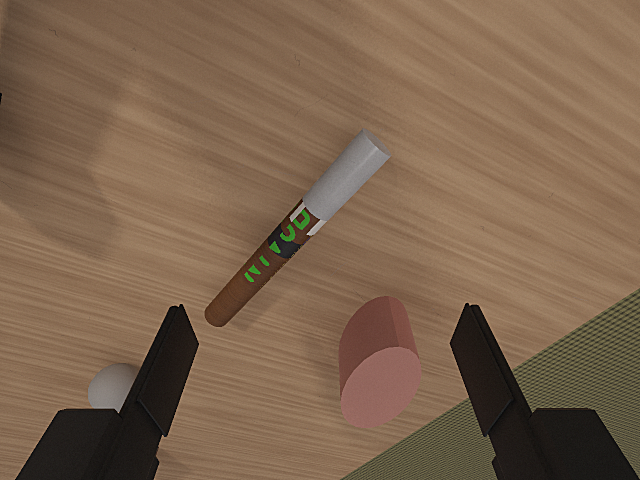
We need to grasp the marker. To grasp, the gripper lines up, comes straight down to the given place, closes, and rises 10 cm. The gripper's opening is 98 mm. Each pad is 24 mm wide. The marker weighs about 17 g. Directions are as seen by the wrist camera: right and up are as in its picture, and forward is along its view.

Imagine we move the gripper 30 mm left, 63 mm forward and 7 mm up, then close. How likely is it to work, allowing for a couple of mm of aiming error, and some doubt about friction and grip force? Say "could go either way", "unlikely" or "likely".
could go either way

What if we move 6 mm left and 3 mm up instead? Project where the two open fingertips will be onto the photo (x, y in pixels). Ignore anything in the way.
[174, 316] and [439, 314]

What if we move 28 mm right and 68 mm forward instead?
[285, 294] and [454, 293]

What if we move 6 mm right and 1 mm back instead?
[207, 326] and [475, 324]

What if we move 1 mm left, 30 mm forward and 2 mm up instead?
[216, 303] and [427, 302]

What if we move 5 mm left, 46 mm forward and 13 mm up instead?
[217, 276] and [408, 275]

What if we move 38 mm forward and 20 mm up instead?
[223, 264] and [423, 263]

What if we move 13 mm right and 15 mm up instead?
[227, 283] and [493, 282]

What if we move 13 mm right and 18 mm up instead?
[227, 277] and [493, 276]
